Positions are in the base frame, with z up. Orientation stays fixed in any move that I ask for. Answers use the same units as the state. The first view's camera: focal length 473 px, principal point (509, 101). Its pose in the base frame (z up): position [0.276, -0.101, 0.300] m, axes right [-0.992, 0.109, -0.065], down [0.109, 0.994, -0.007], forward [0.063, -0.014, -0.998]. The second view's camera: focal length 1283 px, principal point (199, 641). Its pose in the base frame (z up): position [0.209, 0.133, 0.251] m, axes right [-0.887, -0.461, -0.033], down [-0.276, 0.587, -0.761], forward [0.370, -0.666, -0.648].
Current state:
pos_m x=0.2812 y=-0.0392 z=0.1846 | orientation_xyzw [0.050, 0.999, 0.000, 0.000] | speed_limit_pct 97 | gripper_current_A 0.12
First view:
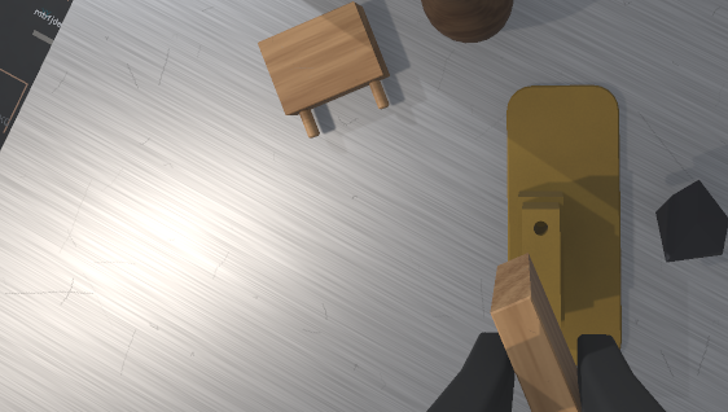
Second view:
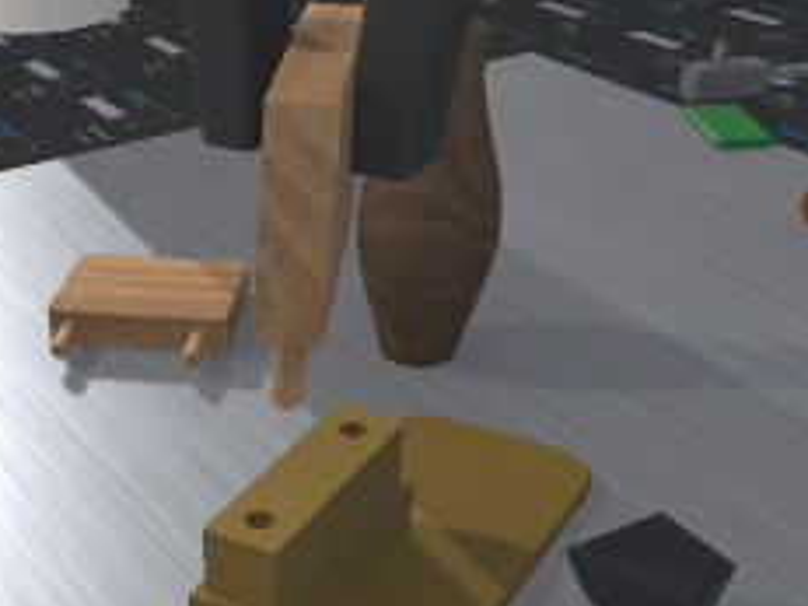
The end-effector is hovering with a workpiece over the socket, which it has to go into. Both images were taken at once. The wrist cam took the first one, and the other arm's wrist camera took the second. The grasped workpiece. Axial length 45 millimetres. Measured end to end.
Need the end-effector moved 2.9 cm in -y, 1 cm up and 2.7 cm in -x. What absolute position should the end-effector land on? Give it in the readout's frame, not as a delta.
x=0.2542 y=-0.0682 z=0.1946
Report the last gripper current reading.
0.12 A
